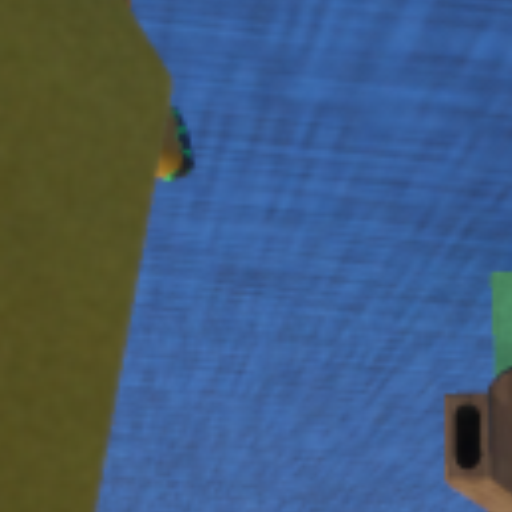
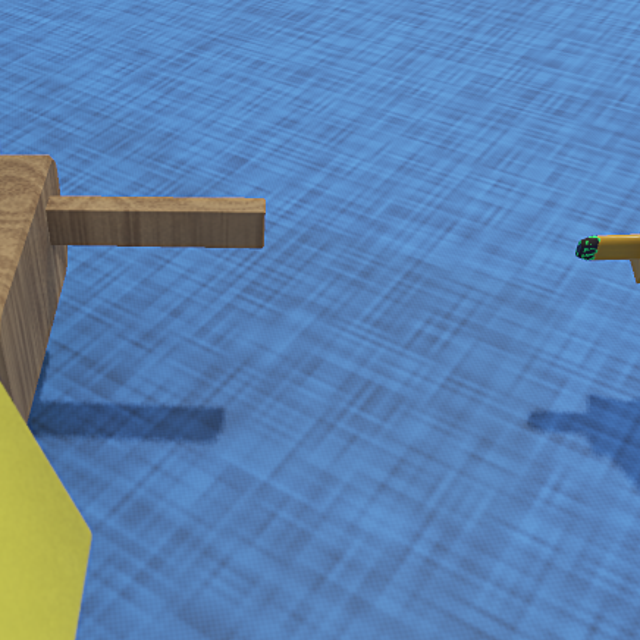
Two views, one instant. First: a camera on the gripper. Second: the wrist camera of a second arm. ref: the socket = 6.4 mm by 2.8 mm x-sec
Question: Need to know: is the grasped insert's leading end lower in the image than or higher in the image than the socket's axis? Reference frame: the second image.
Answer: lower

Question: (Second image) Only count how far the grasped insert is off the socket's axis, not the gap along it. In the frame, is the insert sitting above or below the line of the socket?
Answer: Below

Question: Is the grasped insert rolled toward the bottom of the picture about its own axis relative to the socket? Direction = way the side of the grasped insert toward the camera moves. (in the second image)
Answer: yes

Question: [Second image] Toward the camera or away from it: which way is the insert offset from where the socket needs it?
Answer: Away

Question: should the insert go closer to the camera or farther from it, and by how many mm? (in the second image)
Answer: closer to the camera, 4.5 mm

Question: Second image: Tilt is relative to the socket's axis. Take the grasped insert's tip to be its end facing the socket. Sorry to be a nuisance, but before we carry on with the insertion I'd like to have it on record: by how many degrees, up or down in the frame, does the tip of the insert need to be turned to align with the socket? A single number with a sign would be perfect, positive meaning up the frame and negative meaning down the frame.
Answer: +3°

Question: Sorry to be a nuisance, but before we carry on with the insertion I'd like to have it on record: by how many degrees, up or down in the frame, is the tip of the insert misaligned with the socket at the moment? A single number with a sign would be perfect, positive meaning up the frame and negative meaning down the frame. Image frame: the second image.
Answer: -3°

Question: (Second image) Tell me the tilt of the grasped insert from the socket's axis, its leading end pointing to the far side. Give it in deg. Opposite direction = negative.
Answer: +2
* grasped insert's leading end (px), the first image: (181, 151)
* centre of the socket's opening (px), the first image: (467, 436)
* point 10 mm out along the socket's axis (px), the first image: (433, 410)
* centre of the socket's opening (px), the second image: (264, 223)
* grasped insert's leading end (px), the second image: (578, 248)
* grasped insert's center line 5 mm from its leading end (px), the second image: (605, 247)
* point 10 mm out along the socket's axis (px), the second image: (316, 224)
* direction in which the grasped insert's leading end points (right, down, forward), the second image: [-0.99, 0.01, 0.16]
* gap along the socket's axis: 60.7 mm
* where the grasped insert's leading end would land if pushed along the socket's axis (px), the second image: (263, 243)
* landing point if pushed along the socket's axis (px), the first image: (453, 377)
